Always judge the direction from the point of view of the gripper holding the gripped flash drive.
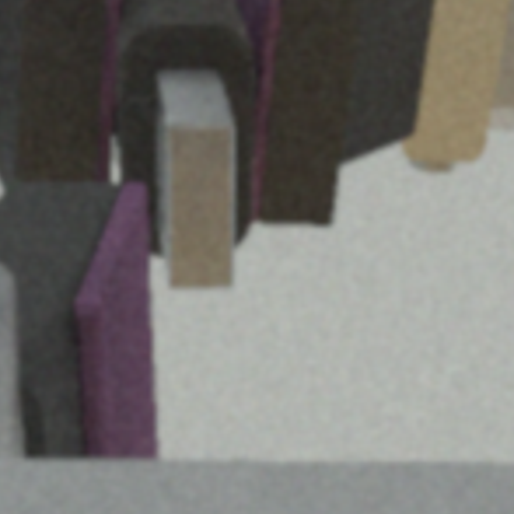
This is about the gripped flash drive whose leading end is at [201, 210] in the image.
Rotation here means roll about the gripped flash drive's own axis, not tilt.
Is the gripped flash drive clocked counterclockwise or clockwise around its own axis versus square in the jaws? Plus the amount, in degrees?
clockwise, 5 degrees

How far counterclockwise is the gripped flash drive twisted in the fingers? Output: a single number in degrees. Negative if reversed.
-5
